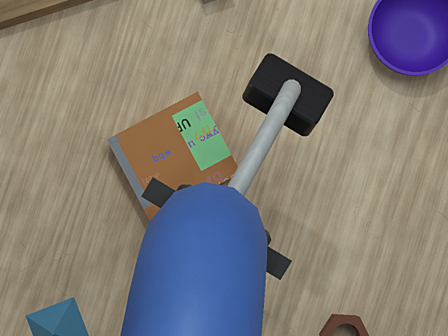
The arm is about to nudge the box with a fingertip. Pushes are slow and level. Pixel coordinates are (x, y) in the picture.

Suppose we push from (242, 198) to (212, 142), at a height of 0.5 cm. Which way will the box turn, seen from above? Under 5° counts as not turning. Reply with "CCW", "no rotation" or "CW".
CCW
